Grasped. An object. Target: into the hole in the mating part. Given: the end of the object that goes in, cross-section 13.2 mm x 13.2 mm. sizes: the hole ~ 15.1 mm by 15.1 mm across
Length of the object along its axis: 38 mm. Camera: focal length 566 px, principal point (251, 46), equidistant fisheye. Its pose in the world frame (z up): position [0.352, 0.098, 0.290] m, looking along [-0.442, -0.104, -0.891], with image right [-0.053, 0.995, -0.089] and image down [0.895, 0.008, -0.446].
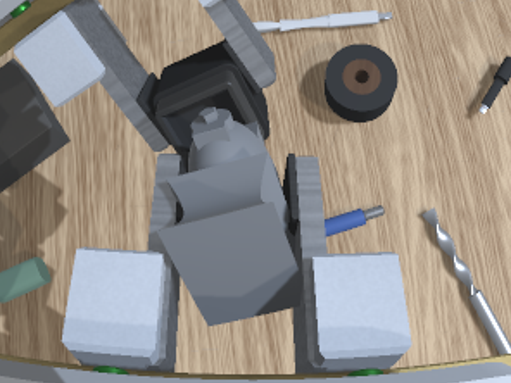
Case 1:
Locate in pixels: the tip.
(236, 153)

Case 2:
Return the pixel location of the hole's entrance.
(210, 132)

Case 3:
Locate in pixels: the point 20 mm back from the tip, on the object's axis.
(237, 206)

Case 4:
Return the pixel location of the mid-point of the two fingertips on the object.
(237, 177)

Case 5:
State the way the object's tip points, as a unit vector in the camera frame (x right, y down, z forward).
[-0.03, -0.35, 0.94]

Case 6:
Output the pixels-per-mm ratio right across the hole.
4.4

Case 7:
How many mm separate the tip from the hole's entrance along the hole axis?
3.8 mm

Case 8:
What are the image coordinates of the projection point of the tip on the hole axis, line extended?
(209, 141)

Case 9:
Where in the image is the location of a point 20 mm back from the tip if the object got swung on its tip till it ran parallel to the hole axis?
(237, 206)

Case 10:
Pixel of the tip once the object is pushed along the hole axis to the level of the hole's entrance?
(236, 144)

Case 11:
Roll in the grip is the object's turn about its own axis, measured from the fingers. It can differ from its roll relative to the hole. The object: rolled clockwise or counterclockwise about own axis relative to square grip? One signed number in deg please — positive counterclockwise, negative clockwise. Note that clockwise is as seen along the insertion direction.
19

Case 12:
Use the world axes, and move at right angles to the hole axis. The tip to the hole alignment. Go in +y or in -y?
-y

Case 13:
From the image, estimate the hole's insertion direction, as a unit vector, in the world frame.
[-0.73, -0.12, -0.68]

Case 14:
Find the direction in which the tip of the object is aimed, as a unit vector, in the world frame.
[-0.72, -0.13, -0.68]

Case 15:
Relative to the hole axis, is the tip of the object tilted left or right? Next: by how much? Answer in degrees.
0°

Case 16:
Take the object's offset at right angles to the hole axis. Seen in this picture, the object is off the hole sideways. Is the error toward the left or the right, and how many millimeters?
Toward the right, 6.2 mm

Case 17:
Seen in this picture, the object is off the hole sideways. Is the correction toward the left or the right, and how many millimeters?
Toward the left, 6.2 mm

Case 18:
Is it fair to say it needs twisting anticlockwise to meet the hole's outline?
Yes

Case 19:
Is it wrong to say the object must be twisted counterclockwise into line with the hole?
No

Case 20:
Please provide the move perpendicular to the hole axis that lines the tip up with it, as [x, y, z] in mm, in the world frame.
[-1.7, -5.8, 2.9]

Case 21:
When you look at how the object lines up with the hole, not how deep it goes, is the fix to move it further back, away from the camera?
No

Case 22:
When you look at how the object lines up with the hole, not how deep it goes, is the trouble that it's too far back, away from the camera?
Yes
